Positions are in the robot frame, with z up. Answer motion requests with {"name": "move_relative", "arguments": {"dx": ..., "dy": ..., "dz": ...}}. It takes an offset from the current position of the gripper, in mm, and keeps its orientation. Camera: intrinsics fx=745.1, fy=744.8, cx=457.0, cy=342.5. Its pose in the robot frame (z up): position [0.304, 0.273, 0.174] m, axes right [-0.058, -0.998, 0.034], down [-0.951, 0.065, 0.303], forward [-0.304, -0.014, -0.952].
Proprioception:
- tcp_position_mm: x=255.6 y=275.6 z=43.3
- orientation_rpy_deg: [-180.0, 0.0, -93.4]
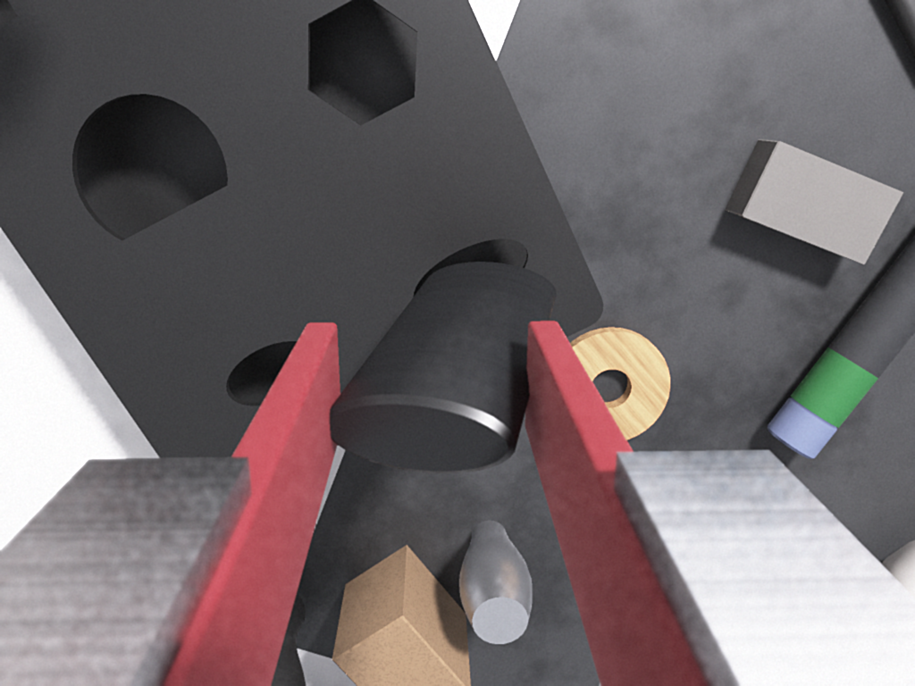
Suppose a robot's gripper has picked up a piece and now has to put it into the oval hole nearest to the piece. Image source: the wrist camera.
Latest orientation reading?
[-180.0, 0.0, -93.4]
